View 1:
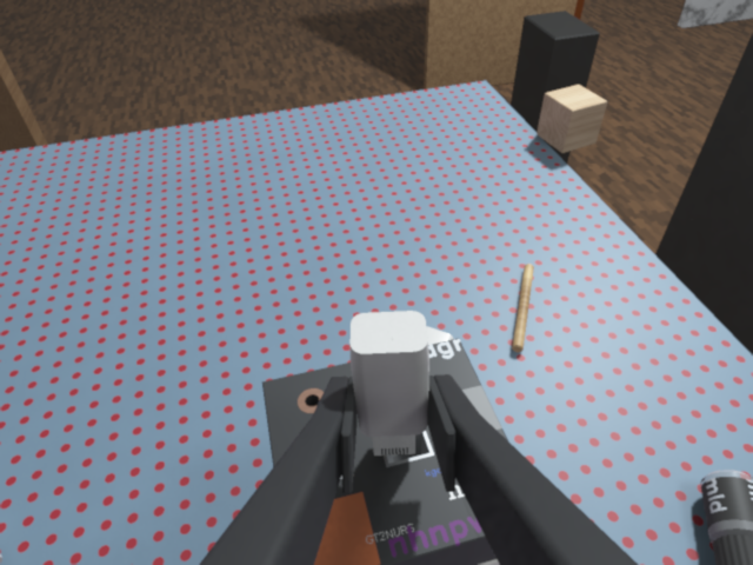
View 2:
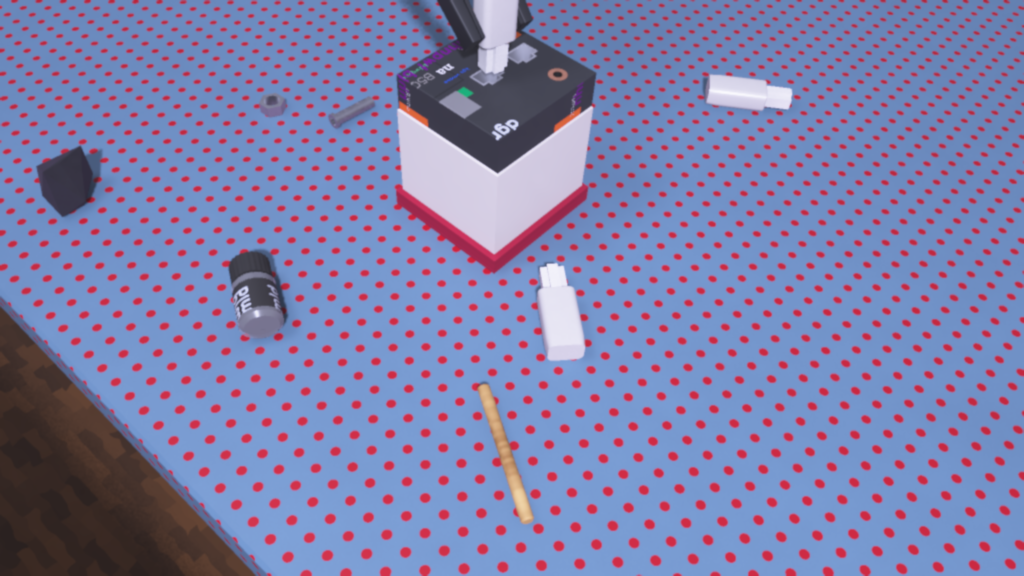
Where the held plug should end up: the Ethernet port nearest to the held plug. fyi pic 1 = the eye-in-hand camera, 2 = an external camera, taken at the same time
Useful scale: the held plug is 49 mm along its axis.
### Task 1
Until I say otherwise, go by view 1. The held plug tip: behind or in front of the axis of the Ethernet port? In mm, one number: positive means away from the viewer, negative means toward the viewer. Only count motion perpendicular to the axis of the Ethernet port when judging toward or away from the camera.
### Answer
-1
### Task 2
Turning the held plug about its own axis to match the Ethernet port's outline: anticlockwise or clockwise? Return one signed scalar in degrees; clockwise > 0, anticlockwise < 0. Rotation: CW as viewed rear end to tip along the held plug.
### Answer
-14
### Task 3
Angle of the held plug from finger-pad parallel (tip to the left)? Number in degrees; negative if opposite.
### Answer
-2
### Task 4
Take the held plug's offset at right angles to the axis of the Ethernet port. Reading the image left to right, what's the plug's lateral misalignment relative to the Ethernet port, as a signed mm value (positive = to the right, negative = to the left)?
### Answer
-3 mm
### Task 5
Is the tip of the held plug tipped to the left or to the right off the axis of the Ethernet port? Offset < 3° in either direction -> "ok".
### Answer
ok
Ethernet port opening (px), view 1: (406, 447)
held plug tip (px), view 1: (394, 444)
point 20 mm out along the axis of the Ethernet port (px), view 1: (406, 408)
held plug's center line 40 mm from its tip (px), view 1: (389, 357)
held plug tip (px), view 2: (492, 66)
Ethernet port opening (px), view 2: (487, 74)
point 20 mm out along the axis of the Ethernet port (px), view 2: (488, 37)
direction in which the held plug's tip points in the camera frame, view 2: [-0.07, 0.65, 0.76]
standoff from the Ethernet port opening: 3 mm
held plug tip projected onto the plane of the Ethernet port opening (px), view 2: (492, 71)
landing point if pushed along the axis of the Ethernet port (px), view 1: (394, 449)
